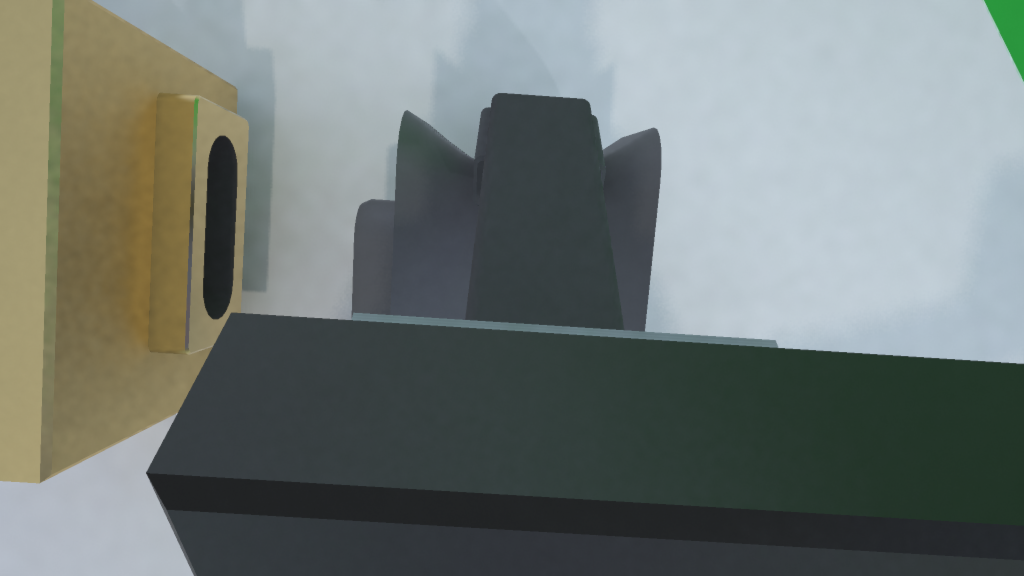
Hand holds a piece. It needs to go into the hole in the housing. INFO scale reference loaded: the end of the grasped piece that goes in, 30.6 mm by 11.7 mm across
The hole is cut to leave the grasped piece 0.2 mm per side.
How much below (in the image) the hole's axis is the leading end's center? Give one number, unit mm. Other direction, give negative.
8.6

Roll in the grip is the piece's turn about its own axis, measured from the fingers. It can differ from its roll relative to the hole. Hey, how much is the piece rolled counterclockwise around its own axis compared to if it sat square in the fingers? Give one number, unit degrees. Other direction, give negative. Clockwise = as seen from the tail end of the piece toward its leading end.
-30

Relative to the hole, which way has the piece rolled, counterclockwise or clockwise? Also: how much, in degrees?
counterclockwise, 6 degrees

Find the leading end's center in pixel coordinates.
(359, 288)

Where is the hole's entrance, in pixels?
(221, 228)

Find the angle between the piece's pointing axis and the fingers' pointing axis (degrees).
90 degrees

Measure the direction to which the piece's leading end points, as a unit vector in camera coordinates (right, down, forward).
[-1.00, -0.07, -0.02]

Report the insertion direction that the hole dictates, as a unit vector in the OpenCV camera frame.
[-1.00, -0.07, -0.02]

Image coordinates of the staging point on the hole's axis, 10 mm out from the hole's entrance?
(280, 232)

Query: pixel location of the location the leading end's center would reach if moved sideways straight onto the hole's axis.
(362, 237)

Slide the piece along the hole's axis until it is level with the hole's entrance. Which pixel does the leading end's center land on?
(219, 279)
